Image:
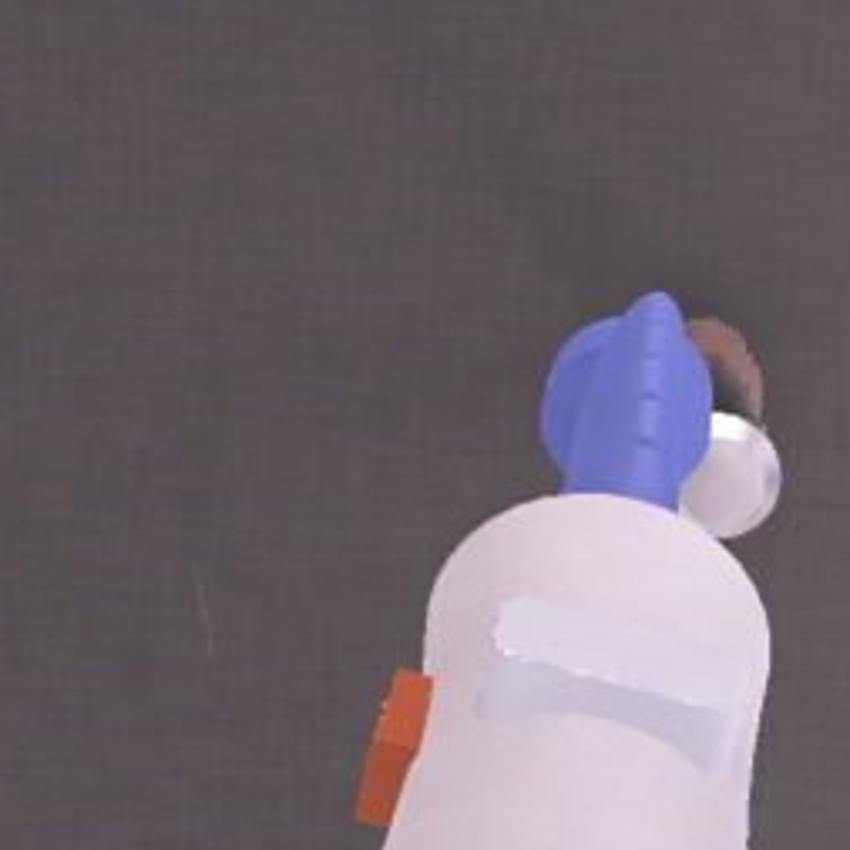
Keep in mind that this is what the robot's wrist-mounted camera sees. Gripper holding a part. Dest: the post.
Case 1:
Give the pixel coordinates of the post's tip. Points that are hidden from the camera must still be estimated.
[719, 480]

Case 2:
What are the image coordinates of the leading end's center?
[630, 391]

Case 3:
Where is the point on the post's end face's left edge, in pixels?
[673, 479]

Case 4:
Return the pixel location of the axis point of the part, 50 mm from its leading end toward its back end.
[591, 676]

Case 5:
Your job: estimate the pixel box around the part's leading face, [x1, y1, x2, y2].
[549, 316, 711, 463]

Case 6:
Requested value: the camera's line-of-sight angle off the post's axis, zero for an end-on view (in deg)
14°

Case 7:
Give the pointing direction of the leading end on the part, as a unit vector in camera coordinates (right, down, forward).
[0.10, -0.31, 0.95]

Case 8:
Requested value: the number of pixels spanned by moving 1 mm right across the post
8.5

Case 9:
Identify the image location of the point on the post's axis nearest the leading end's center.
[719, 486]

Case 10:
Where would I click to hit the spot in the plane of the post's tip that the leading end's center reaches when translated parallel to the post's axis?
[631, 387]

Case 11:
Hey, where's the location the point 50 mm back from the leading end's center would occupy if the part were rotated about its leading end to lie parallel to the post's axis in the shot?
[605, 499]

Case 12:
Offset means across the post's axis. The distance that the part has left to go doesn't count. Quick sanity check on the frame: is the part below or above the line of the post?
Above

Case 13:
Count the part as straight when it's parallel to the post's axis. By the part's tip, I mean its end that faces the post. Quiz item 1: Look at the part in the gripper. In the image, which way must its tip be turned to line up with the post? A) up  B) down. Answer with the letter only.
B

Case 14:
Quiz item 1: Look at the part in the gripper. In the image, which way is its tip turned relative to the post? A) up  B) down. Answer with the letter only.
A
